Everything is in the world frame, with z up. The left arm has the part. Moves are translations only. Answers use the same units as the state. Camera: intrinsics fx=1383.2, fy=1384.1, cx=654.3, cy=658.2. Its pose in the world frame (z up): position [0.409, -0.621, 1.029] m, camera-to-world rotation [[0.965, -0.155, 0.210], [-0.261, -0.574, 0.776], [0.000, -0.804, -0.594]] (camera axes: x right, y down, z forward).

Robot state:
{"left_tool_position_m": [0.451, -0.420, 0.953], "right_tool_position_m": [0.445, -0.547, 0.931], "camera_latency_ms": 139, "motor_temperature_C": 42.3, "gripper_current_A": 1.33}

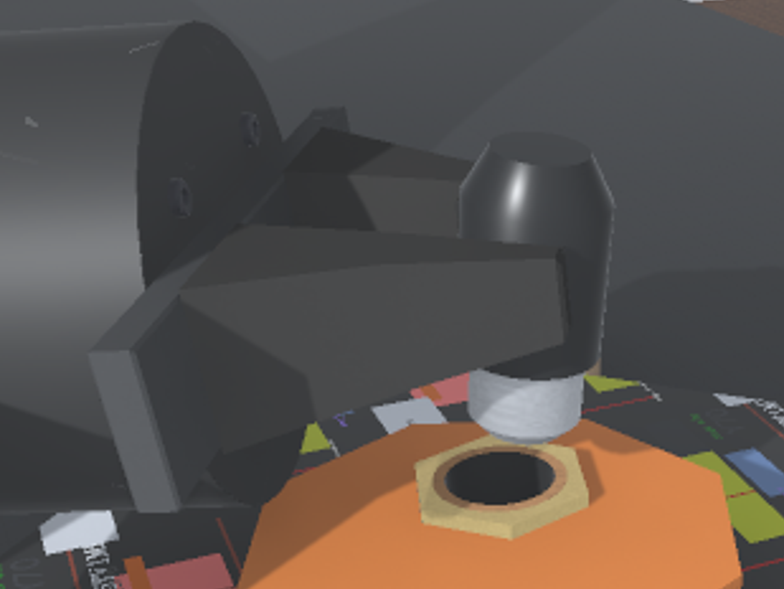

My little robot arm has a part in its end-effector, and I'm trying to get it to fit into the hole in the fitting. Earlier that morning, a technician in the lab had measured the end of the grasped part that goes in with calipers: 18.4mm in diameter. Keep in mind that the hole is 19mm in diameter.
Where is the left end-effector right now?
[0.451, -0.420, 0.953]
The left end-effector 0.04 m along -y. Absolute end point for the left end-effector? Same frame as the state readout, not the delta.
[0.451, -0.460, 0.953]
